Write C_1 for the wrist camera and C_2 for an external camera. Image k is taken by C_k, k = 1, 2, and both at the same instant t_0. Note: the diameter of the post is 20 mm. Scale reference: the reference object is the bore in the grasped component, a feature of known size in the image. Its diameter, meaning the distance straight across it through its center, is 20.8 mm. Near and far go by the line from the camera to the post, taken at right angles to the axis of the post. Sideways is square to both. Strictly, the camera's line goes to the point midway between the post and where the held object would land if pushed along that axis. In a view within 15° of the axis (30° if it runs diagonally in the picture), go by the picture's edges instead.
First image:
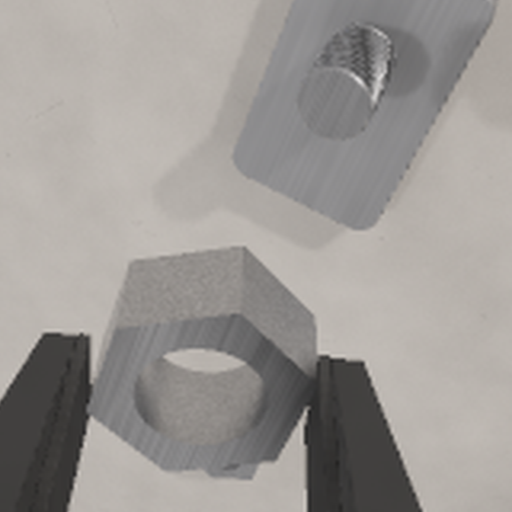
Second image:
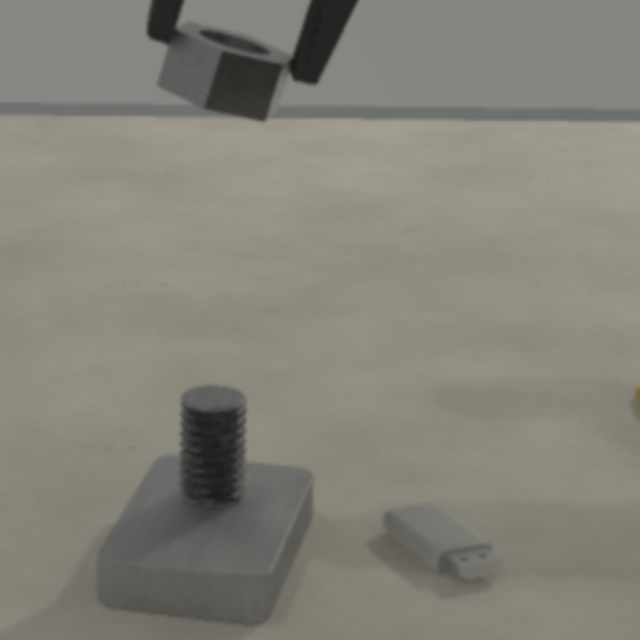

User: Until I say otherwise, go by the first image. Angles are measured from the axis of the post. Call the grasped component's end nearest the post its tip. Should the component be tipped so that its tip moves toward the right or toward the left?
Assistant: Its tip should move toward the right.
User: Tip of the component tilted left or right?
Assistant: Left
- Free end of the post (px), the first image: (333, 105)
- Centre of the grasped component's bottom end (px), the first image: (207, 327)
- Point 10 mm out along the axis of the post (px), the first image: (323, 123)
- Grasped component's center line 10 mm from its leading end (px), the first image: (203, 368)
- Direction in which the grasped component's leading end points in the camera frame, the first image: [0.02, -0.61, 0.79]
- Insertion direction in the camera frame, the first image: [0.30, -0.57, 0.76]
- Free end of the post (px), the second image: (213, 396)
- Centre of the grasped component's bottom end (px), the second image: (216, 99)
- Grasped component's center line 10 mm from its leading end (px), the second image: (227, 66)
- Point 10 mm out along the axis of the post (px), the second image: (214, 364)
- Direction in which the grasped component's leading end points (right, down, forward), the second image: [-0.26, 0.91, 0.31]
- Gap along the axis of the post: 89.4 mm
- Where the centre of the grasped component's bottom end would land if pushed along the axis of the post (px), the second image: (211, 397)
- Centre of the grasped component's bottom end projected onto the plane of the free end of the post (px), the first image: (331, 108)
